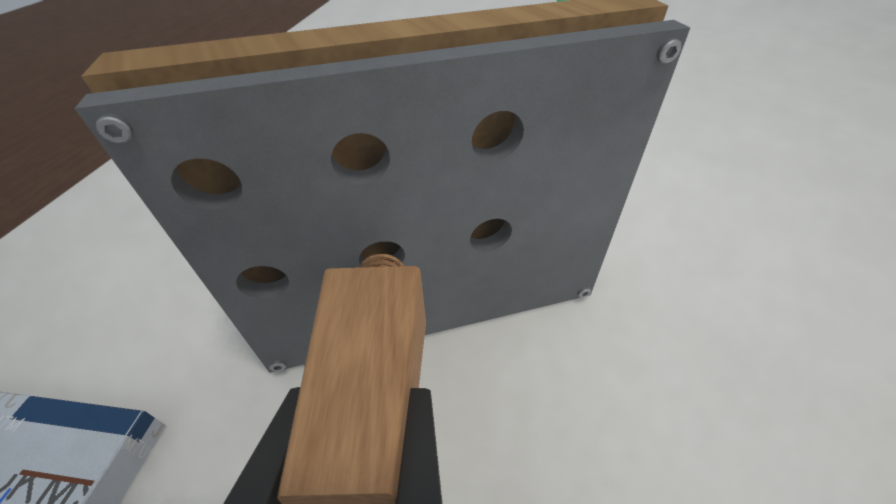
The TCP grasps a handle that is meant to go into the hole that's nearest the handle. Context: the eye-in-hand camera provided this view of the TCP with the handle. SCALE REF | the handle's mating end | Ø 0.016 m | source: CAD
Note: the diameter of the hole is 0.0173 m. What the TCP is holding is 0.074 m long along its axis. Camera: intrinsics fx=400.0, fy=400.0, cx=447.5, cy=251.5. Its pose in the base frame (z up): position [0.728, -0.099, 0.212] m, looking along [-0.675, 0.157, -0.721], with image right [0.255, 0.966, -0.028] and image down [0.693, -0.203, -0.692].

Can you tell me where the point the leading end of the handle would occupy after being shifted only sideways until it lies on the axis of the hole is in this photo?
[386, 277]
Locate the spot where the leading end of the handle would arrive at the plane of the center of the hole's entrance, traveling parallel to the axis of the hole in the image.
[379, 250]
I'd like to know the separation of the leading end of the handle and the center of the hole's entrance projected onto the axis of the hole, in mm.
10 mm
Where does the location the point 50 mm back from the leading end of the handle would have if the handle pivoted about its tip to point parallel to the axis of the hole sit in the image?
[410, 404]
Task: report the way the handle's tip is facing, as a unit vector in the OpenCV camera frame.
[-0.01, -0.66, 0.75]
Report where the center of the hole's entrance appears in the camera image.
[382, 258]
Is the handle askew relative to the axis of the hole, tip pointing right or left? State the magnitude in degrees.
Right, 14°
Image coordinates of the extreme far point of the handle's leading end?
[385, 283]
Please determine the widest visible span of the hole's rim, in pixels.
46 px
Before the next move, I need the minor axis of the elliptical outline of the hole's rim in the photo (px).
32 px
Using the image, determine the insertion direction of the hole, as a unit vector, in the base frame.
[-1.00, 0.00, 0.00]
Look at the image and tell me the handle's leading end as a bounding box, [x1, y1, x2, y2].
[362, 253, 403, 283]
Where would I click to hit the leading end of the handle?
[383, 269]
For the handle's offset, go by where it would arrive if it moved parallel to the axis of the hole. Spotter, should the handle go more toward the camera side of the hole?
No
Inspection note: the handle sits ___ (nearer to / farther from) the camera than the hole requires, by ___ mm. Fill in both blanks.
Nearer to, 4 mm
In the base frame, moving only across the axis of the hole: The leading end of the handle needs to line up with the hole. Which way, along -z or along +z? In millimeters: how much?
-z, 4 mm
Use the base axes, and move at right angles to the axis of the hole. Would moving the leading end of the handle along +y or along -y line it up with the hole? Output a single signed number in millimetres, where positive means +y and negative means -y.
0
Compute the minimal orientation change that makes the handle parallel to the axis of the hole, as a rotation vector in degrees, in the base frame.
[0, 5, 14]
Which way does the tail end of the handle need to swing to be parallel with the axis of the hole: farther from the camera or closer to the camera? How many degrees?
Farther, 5°
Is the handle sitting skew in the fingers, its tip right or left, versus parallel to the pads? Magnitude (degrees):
Left, 2°
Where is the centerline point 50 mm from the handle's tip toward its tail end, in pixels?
[362, 404]
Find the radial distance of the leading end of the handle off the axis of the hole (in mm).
4 mm
